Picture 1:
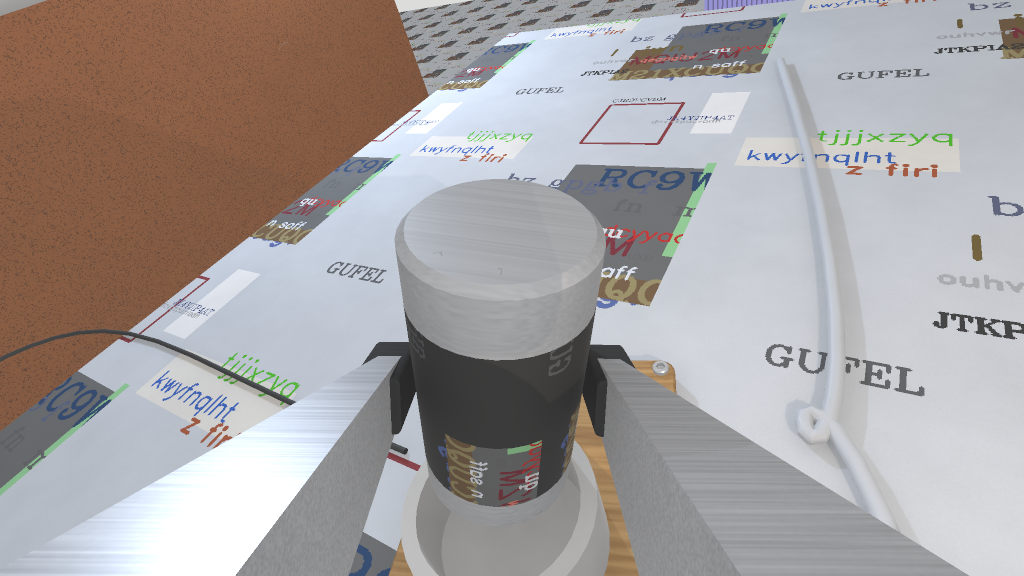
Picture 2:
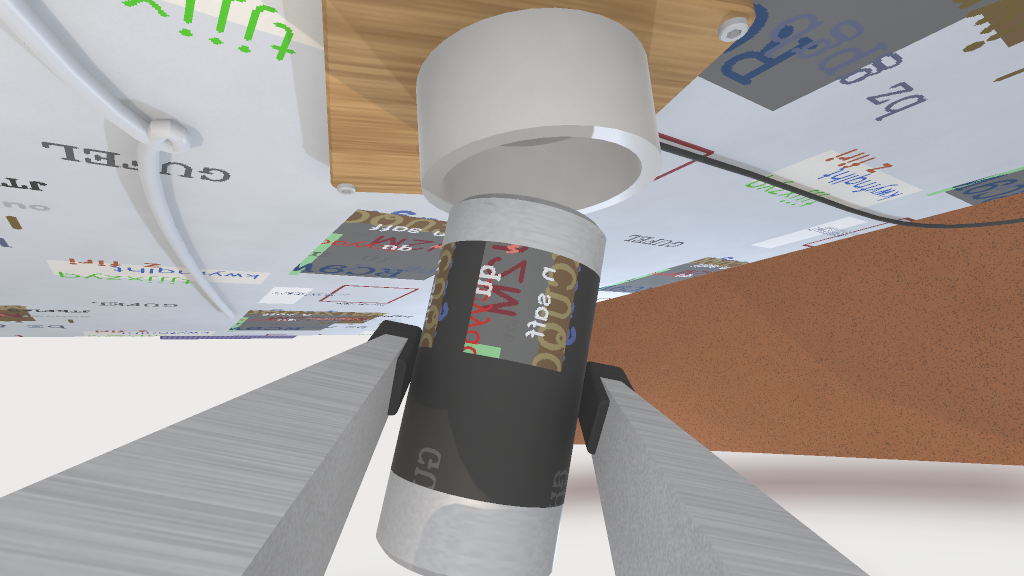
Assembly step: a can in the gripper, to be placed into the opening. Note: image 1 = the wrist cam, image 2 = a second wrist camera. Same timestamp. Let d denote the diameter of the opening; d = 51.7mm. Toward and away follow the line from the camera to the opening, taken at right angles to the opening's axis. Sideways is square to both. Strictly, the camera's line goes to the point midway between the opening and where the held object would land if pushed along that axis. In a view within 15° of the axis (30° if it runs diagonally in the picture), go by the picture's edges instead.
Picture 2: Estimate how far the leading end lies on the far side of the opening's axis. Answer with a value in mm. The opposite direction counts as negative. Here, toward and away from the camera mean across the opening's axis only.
7.7

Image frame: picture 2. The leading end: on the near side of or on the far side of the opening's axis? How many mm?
far side, 7.7 mm

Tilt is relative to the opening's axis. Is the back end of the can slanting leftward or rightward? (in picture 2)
It slants leftward.

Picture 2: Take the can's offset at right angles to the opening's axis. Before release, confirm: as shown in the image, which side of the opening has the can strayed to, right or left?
Left

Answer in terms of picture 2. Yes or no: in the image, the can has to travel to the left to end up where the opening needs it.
No

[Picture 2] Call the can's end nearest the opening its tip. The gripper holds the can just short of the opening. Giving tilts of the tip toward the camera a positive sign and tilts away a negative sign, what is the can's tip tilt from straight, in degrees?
-2°
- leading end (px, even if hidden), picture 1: (498, 460)
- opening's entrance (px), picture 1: (496, 500)
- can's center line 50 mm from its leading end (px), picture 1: (499, 346)
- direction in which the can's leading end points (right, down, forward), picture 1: [-0.02, 0.77, 0.63]
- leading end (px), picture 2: (528, 223)
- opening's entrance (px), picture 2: (540, 184)
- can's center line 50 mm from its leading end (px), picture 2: (492, 408)
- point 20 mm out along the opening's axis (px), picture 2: (548, 258)
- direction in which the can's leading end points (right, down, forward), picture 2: [0.19, -0.96, 0.20]
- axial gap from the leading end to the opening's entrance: 7.7 mm
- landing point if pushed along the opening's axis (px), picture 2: (526, 196)
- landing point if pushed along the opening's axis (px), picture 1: (505, 473)

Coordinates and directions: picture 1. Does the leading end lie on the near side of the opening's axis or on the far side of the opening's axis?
far side

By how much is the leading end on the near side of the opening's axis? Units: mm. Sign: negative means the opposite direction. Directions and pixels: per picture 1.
-6.2

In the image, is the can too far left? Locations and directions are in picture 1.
No

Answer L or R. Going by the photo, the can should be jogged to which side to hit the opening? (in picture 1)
L
